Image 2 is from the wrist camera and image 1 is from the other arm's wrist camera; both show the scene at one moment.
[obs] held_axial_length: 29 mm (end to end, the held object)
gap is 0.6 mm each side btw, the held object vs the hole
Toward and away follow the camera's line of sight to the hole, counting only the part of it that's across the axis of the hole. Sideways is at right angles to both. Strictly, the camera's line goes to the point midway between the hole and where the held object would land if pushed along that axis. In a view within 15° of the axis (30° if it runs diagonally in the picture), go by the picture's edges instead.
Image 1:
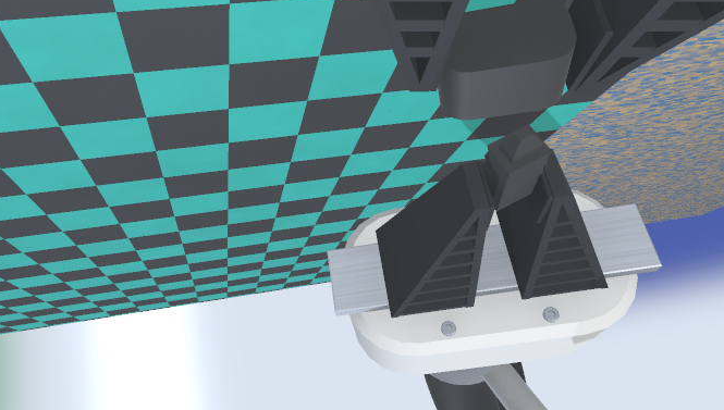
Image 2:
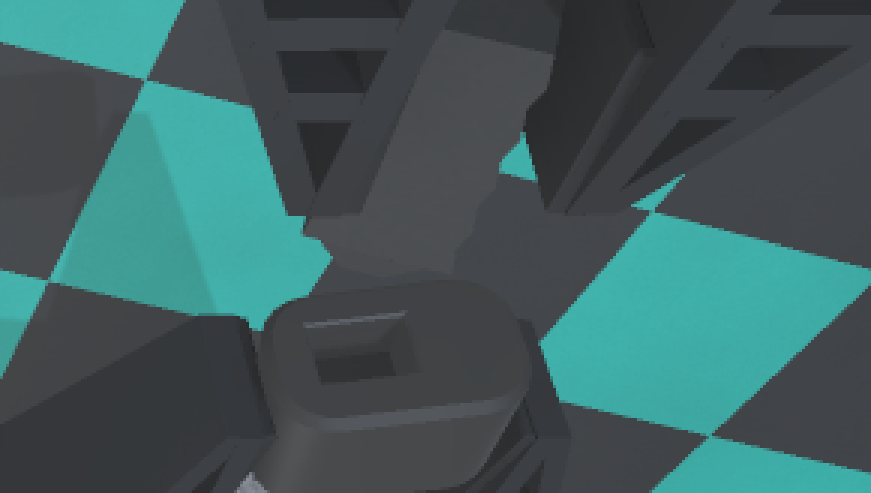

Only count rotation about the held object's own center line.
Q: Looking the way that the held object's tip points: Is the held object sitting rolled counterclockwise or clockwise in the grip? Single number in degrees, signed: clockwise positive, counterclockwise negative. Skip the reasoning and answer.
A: 20

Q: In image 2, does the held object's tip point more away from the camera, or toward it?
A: away

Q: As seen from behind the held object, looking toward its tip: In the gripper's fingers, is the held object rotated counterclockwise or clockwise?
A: clockwise
